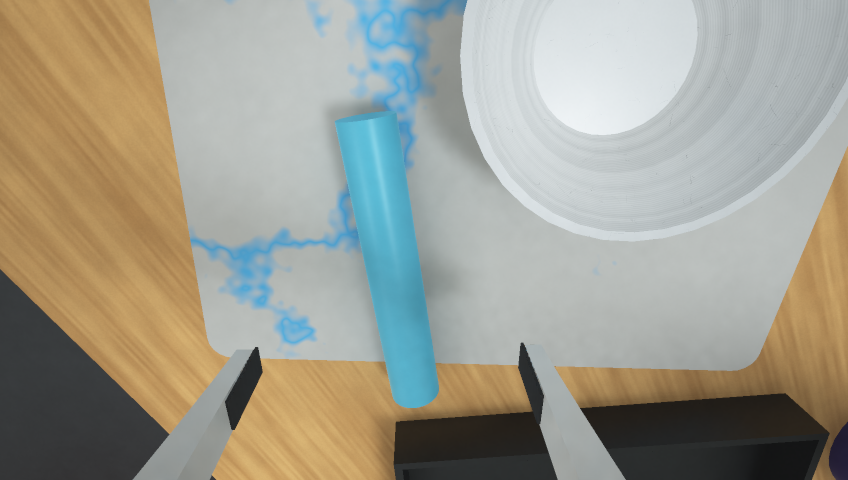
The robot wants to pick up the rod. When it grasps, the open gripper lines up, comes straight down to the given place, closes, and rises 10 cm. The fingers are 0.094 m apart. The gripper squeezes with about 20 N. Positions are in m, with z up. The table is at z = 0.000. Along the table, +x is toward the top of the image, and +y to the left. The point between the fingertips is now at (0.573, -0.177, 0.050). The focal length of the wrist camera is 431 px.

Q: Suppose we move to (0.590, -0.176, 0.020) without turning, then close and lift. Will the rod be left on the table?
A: Yes

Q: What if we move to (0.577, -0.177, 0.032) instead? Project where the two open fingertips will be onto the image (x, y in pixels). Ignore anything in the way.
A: (274, 323) and (509, 319)

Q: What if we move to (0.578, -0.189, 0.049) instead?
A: (294, 345) and (553, 341)

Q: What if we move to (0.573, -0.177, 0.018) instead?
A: (285, 312) and (502, 309)

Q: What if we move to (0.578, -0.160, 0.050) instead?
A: (213, 350) and (475, 346)

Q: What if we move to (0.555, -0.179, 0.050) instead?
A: (274, 399) and (521, 394)

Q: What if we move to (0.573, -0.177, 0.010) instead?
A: (290, 302) and (499, 299)

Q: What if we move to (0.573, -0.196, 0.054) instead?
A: (311, 365) and (574, 361)
